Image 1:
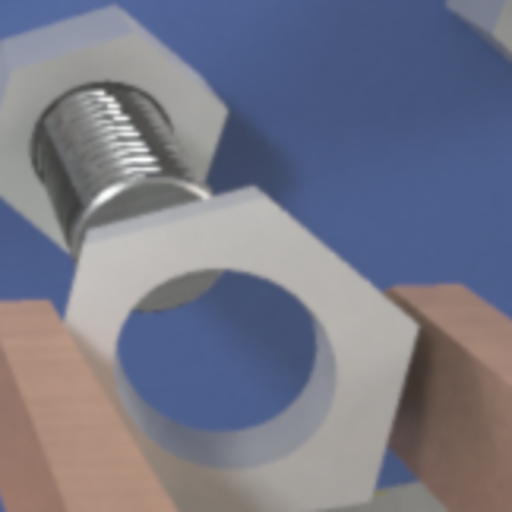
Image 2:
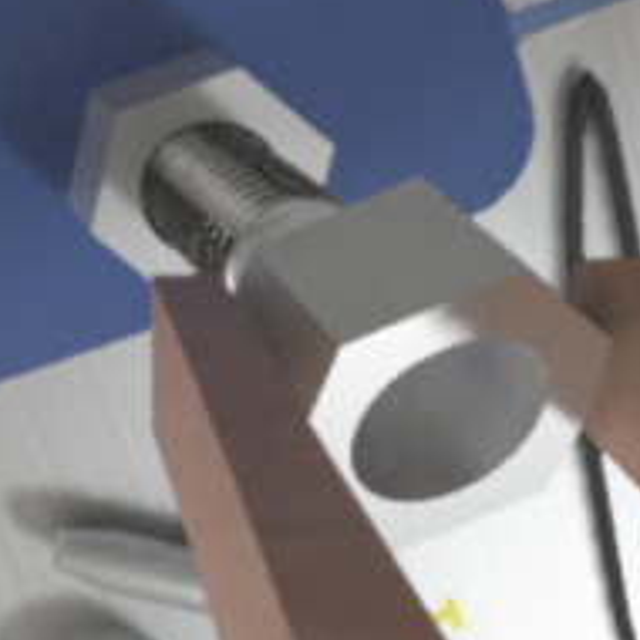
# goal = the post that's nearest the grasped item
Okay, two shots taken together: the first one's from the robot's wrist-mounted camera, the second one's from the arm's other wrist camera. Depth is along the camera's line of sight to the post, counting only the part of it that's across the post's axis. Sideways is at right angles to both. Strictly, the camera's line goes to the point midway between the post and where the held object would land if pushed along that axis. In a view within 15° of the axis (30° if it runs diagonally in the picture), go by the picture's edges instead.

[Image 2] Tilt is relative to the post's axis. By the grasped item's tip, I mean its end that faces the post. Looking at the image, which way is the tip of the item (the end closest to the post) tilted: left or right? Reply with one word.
left
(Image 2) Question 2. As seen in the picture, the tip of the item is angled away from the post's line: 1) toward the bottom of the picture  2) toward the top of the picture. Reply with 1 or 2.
2
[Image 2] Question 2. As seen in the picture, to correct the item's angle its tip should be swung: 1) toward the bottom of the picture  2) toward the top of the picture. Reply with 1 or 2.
1
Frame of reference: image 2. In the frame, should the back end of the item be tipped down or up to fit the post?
up
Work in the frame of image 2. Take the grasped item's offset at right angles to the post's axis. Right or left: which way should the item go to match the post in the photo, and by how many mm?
Right, 2.4 mm
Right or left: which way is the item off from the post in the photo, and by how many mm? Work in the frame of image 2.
Left, 2.4 mm
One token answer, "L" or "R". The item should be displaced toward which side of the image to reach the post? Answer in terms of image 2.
R
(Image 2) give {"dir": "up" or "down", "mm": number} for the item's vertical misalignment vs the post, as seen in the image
{"dir": "up", "mm": 1.8}
